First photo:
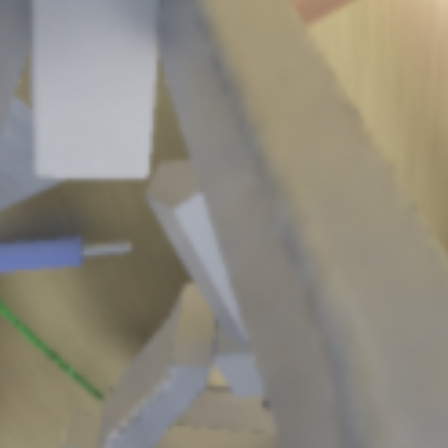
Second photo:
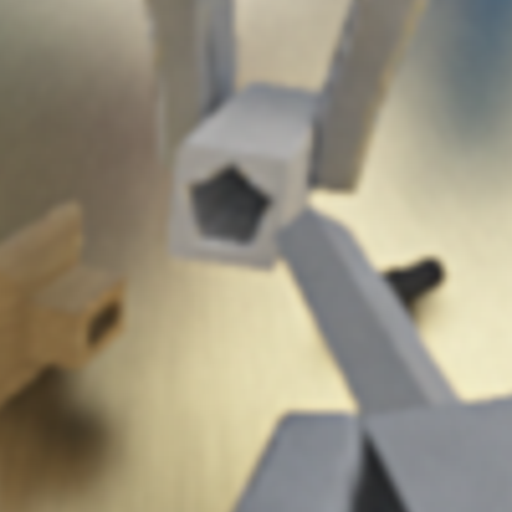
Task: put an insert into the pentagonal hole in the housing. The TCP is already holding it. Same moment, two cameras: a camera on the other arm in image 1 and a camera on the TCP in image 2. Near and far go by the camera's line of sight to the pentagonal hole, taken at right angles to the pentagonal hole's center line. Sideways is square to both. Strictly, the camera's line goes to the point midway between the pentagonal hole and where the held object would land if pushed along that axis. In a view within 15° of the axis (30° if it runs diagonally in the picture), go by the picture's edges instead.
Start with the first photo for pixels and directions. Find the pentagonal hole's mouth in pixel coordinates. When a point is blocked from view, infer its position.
[92, 138]
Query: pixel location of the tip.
[176, 182]
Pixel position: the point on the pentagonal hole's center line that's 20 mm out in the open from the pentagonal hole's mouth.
[90, 213]
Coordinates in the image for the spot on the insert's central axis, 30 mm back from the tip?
[219, 264]
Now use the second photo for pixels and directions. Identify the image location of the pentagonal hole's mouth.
[227, 209]
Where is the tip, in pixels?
[311, 242]
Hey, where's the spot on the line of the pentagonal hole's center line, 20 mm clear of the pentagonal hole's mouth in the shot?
[199, 247]
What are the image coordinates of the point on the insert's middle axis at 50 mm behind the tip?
[413, 421]
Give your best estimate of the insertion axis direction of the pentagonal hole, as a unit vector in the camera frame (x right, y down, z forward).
[-0.01, -0.36, 0.93]
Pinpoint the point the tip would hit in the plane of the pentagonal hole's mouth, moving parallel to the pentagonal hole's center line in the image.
[319, 221]
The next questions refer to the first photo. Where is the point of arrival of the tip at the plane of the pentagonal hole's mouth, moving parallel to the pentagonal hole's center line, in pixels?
[181, 140]
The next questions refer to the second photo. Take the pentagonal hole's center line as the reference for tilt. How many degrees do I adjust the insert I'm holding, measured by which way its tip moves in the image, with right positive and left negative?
21.3°
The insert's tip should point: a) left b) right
b
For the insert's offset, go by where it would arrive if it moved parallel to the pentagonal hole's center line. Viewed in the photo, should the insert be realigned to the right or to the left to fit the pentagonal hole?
Left
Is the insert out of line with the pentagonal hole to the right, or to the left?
right
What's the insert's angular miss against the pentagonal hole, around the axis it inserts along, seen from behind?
9.6 degrees counterclockwise
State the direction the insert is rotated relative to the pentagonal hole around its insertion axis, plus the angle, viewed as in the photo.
counterclockwise, 9.6°
